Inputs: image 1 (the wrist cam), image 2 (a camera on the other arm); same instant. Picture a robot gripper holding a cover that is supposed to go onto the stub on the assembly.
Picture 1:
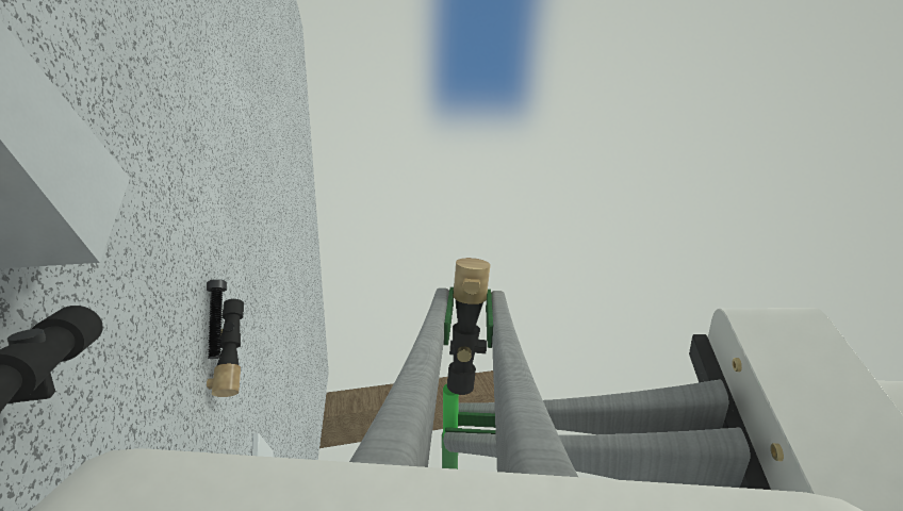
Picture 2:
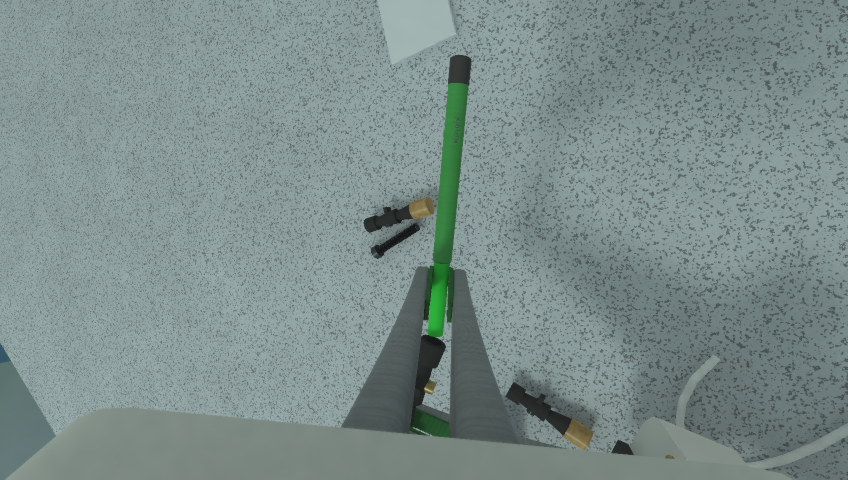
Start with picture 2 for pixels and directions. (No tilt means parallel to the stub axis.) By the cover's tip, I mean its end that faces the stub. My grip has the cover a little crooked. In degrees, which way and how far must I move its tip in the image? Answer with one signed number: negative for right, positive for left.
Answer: 17°
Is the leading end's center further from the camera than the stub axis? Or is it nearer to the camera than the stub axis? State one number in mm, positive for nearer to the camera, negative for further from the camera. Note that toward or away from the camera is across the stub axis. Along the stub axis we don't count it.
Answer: 3.6
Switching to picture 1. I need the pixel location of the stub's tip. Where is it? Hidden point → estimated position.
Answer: (450, 389)
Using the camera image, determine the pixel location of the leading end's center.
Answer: (460, 387)
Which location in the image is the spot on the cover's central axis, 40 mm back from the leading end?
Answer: (470, 290)
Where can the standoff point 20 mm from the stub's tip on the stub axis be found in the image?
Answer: (451, 352)
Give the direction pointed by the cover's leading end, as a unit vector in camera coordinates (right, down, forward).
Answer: [-0.08, 0.95, 0.30]
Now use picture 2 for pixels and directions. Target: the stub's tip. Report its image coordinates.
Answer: (435, 333)
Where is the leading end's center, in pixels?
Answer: (433, 341)
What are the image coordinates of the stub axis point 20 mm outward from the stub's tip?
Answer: (430, 381)
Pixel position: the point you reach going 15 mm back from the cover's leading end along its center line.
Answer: (419, 375)
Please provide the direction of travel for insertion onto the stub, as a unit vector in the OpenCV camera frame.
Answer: [0.08, -0.98, -0.16]
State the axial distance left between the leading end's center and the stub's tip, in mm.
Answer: 1.5 mm
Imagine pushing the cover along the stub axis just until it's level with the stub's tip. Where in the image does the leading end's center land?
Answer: (434, 337)
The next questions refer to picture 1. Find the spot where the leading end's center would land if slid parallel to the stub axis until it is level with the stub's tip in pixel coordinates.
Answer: (460, 389)
